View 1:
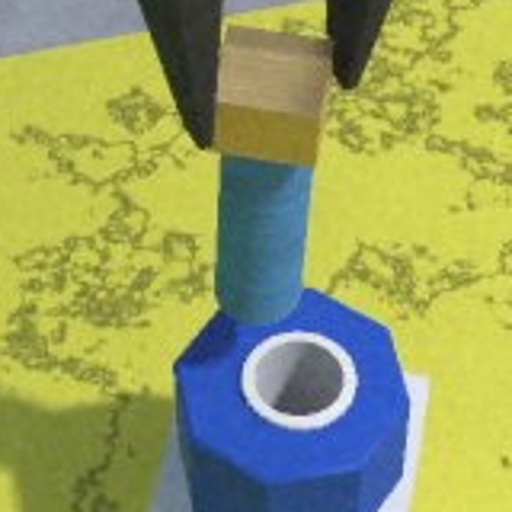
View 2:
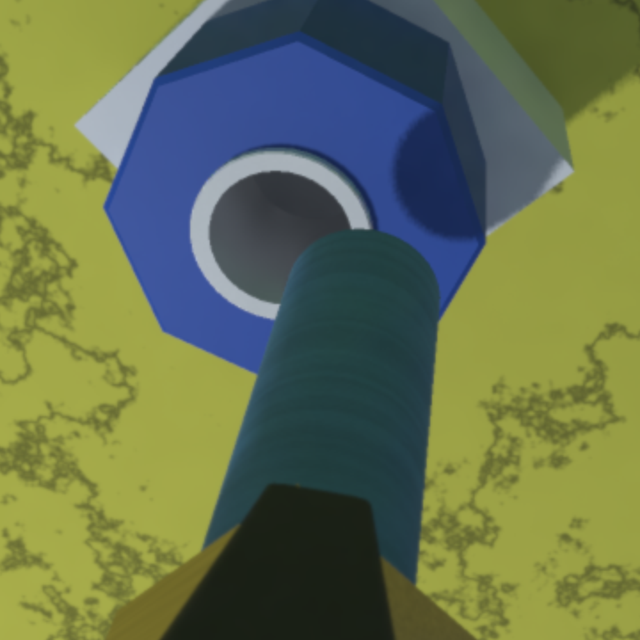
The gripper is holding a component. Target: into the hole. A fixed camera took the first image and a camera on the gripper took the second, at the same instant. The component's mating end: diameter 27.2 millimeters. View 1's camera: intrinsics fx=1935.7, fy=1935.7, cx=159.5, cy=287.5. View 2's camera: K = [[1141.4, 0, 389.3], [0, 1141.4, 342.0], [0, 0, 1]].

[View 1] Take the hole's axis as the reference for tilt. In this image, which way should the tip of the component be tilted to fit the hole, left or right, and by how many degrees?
Right, 3 degrees
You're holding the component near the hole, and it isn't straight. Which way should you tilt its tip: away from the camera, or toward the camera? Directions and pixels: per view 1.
away
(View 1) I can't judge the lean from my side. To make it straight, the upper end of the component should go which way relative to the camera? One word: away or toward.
toward
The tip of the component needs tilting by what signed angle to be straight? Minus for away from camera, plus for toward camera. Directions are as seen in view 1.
-2°
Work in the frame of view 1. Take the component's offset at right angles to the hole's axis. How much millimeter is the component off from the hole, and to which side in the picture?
14 mm to the left
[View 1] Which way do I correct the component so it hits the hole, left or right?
right
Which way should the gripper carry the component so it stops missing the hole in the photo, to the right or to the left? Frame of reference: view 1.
It should carry it to the right.
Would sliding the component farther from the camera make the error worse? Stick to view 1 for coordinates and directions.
Yes
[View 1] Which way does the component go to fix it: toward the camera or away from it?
Toward the camera, 14 mm.
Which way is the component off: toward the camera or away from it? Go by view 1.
Away from the camera, 14 mm.
